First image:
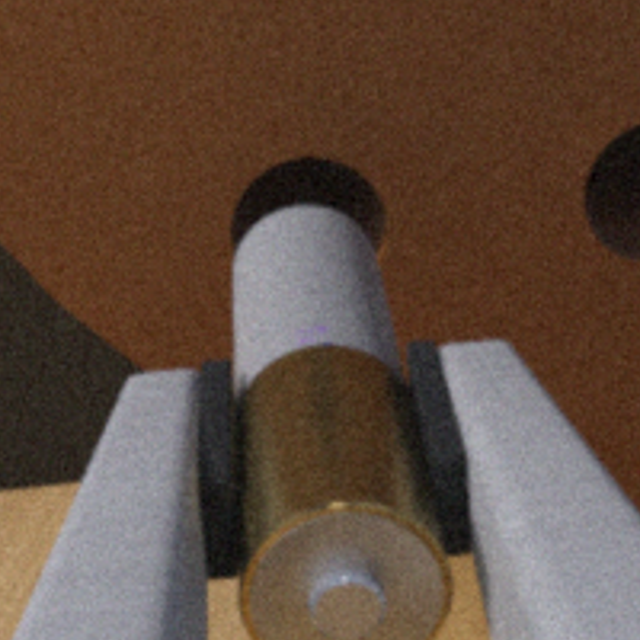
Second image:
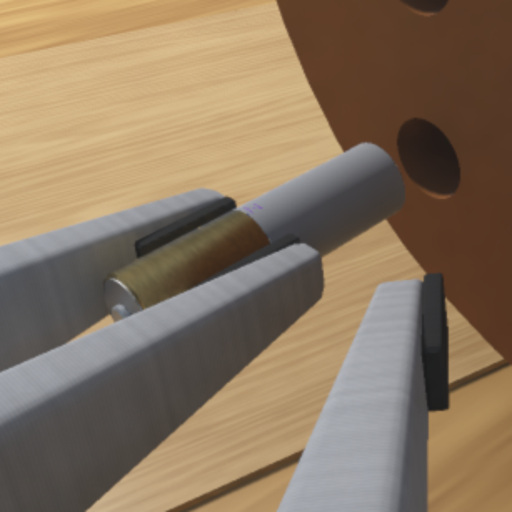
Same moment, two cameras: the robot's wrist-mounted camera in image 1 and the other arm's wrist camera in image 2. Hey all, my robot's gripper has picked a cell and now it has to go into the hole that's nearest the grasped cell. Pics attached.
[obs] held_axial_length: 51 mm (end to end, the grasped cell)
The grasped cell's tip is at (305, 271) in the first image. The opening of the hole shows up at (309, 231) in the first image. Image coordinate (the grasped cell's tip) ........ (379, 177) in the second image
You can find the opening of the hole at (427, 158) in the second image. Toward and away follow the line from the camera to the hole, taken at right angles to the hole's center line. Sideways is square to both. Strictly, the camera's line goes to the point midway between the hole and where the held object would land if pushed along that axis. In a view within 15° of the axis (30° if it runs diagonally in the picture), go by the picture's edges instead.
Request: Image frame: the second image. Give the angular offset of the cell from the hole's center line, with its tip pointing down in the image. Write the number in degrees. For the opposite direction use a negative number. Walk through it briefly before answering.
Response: Tip at (379, 177)
30 mm back along its center line: (242, 254)
If it were straight, that would be at (242, 252)
The difference has a component of 1.8 px down in the image
At about 6.19 px/mm, that's 1.8 / 6.19 = 0.3 mm
Its rear end leans asin(0.3 / 30) = 1° that way, so its tip points up in the image
So: -1
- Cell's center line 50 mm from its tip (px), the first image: (346, 598)
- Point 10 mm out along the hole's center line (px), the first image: (314, 271)
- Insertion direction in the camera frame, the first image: [-0.06, -0.29, 0.96]
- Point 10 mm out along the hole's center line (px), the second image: (389, 179)
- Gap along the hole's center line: 11.7 mm
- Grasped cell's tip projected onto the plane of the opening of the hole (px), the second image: (424, 153)
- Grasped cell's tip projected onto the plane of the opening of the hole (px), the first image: (300, 224)
